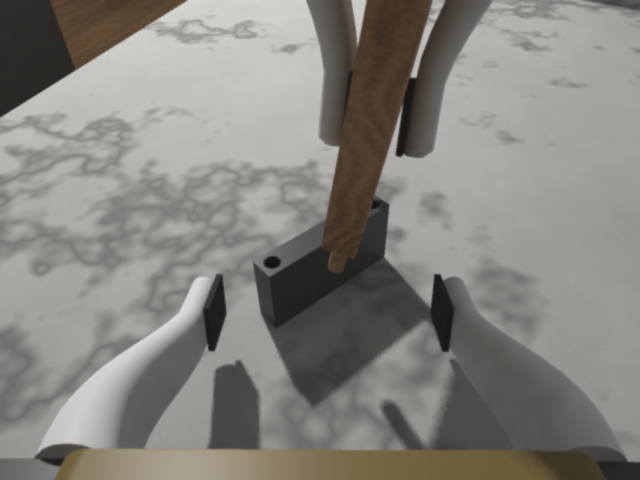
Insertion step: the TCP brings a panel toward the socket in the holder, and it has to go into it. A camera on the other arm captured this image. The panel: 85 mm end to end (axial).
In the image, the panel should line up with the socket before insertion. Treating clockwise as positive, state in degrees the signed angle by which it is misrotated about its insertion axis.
-34°
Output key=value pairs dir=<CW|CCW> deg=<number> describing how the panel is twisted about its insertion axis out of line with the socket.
dir=CCW deg=34
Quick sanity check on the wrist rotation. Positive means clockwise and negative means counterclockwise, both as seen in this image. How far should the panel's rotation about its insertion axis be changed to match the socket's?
34°
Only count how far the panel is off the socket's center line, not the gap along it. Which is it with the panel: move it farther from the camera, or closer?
Move it closer to the camera, 3 mm.
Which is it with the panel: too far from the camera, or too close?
Too far from the camera, 3 mm.
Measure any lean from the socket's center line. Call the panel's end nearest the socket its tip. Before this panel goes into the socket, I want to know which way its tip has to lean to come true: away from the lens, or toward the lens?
Toward the lens
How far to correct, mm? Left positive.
9 mm
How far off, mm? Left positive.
-9 mm
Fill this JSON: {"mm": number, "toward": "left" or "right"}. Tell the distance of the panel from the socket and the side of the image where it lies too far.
{"mm": 9, "toward": "right"}
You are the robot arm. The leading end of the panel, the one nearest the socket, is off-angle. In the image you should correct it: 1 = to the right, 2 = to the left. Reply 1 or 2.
1
